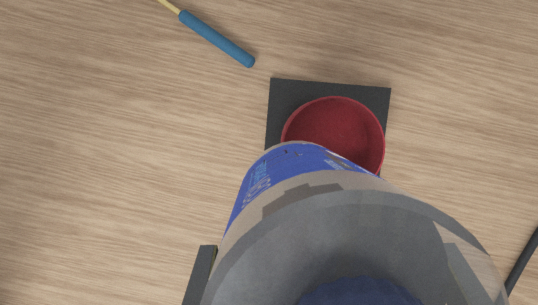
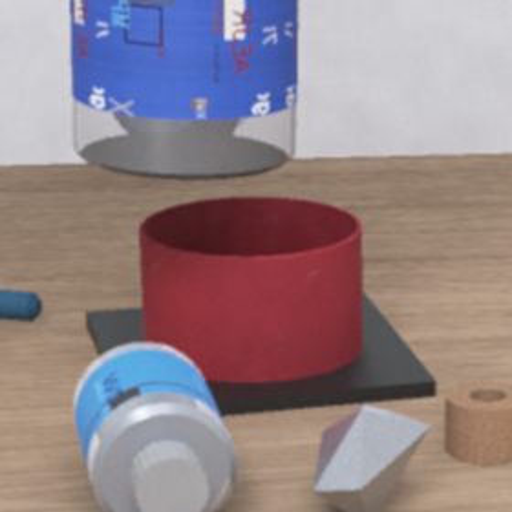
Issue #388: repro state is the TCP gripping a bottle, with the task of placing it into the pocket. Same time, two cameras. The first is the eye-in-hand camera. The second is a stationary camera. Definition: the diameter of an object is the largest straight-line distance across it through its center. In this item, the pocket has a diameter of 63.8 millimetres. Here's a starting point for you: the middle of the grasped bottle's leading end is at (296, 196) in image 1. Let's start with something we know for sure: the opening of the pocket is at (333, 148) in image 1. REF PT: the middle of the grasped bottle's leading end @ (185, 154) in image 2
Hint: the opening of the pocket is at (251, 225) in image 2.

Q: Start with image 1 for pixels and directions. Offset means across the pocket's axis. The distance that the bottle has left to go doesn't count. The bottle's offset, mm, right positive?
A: -25.1 mm
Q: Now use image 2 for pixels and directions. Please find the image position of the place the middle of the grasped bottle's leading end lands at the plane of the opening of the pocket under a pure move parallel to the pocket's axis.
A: (189, 254)
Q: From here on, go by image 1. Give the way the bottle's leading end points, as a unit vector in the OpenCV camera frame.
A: [-0.01, -0.12, 0.99]
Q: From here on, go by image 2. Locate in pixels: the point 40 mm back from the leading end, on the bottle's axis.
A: (185, 12)
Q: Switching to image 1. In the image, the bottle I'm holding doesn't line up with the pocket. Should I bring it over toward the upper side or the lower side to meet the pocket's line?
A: upper
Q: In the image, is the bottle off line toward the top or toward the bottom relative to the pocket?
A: Toward the bottom
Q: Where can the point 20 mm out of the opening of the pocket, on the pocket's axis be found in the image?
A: (339, 152)
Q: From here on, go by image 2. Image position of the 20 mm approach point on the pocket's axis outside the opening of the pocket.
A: (249, 160)
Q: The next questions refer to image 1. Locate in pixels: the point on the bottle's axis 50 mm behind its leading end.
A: (309, 229)
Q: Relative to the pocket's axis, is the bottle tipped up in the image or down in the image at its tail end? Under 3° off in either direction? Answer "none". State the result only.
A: none
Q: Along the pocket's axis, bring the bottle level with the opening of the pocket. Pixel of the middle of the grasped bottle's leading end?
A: (293, 183)
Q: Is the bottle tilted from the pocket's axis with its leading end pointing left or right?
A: left
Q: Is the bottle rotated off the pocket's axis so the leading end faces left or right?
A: left
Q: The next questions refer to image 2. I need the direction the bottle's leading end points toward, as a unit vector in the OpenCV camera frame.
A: [-0.06, 0.94, 0.35]
